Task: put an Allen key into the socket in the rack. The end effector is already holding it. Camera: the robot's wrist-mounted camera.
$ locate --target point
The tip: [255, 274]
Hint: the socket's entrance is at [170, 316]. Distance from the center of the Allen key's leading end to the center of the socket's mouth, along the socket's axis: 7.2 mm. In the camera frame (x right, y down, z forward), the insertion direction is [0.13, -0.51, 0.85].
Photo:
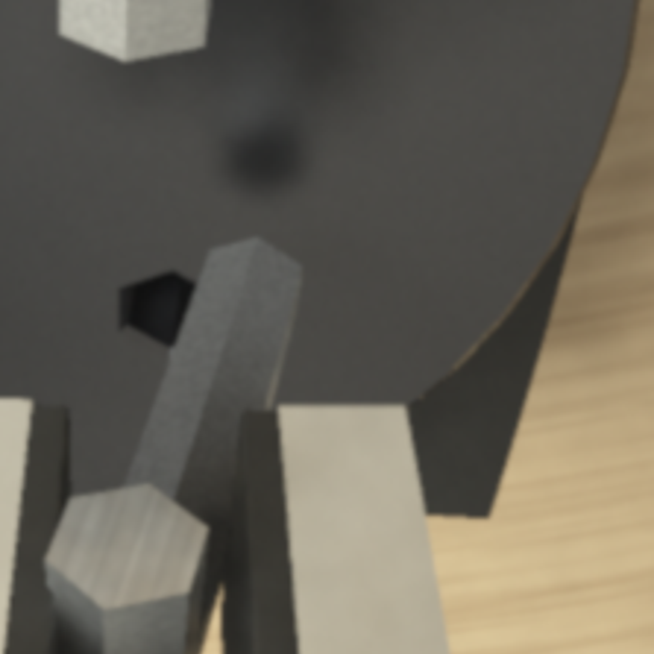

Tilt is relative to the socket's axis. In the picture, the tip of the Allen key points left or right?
right

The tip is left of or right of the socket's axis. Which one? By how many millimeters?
right, 6.0 mm

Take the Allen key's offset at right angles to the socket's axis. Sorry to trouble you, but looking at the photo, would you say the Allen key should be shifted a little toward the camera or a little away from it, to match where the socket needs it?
away

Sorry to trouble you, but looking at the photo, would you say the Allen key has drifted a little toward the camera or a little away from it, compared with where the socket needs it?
toward

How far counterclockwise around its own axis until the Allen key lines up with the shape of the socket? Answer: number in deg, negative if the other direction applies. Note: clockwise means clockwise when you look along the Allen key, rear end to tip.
0

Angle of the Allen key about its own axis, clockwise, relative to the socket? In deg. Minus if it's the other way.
0
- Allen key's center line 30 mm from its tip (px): [150, 604]
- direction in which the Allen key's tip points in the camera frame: [0.26, -0.50, 0.83]
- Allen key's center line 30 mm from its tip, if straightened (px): [218, 612]
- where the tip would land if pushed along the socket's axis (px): [261, 215]
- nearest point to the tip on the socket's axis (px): [159, 376]
